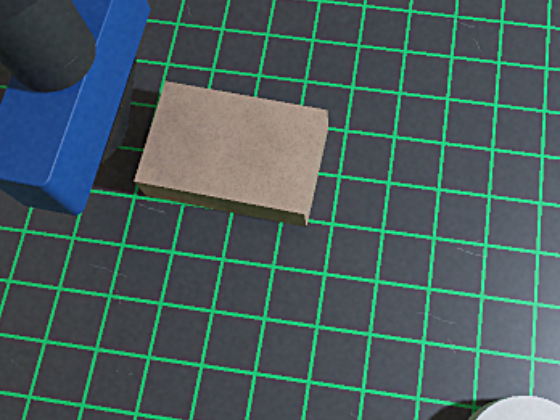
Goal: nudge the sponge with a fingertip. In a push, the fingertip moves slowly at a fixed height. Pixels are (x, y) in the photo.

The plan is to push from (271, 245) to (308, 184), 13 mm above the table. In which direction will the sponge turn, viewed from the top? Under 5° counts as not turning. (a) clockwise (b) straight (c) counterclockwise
c
